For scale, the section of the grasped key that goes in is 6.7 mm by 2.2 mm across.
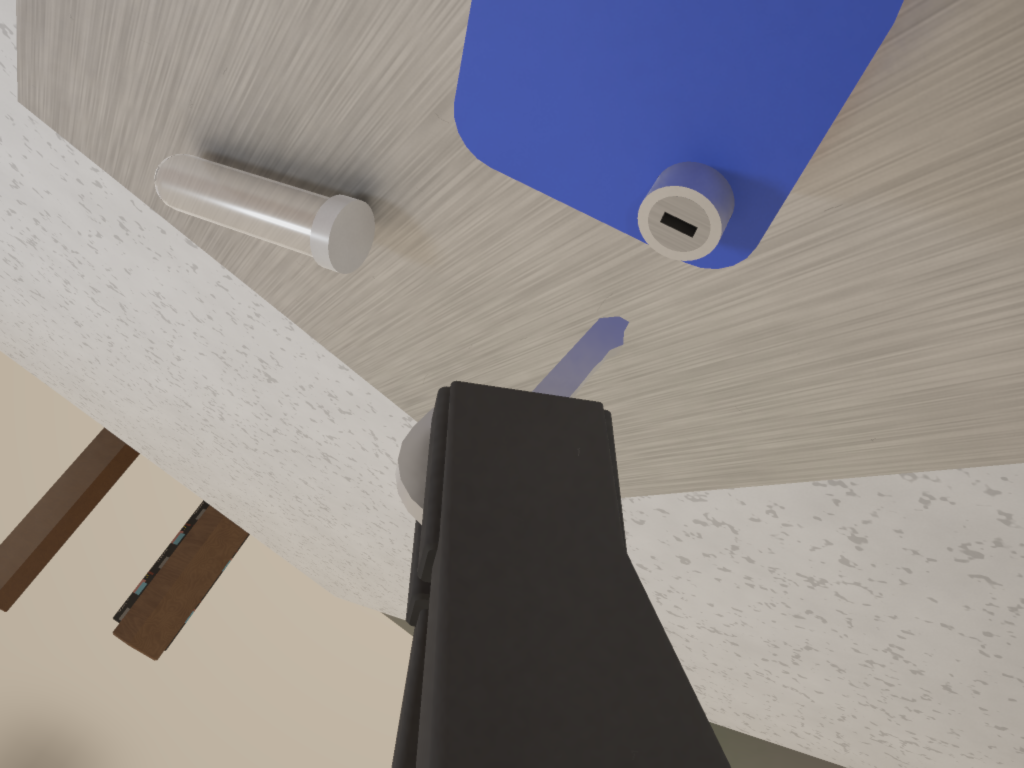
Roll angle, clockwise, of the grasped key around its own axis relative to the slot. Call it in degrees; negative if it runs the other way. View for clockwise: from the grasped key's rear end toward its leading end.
-2

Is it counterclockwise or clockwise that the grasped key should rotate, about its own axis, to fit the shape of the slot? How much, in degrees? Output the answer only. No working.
2° clockwise

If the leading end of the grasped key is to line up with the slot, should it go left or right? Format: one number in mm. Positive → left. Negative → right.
0

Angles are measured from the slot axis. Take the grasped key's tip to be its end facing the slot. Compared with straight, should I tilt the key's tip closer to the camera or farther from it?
Closer to the camera.

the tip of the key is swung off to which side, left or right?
right

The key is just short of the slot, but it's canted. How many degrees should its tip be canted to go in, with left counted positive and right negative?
+8°
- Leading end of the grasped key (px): (622, 323)
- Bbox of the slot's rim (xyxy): [659, 211, 698, 237]
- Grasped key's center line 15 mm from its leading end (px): (581, 369)
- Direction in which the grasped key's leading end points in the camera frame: [0.52, -0.54, 0.66]
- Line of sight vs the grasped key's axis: 40°
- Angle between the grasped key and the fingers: 32°
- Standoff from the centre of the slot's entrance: 33 mm
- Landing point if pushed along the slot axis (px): (678, 223)
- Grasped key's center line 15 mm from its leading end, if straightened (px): (590, 380)
